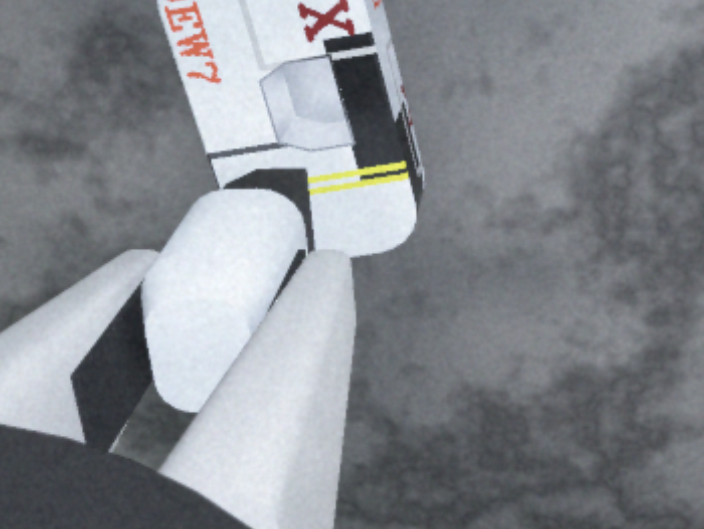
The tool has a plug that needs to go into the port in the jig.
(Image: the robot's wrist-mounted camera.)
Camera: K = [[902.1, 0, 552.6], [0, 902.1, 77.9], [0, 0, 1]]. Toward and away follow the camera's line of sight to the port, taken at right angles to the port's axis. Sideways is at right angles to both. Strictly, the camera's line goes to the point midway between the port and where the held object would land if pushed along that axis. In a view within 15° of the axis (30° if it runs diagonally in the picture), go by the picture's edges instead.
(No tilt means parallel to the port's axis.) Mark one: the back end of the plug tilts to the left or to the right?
right
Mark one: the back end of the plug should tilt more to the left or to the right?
left
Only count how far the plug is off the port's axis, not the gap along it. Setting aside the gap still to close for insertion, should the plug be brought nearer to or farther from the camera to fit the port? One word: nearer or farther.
nearer
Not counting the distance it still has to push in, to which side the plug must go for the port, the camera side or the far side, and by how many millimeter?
To the camera side, 5.8 mm.
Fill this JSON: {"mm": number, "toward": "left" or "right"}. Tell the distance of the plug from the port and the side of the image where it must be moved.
{"mm": 5.2, "toward": "left"}
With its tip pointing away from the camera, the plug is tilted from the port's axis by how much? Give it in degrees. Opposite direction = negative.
1.4
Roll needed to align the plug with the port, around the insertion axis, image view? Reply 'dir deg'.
ccw 9.6
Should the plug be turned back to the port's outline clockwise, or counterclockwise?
counterclockwise
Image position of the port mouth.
(305, 106)
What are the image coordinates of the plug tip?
(271, 215)
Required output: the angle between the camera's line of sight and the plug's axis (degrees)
31.9
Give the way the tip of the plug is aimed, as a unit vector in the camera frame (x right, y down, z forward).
[-0.05, -0.35, 0.94]
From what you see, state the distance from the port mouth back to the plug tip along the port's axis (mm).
34.2
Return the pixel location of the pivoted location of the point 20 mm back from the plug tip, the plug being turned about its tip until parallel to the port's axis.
(237, 276)
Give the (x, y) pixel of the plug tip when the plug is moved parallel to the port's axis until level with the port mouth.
(314, 138)
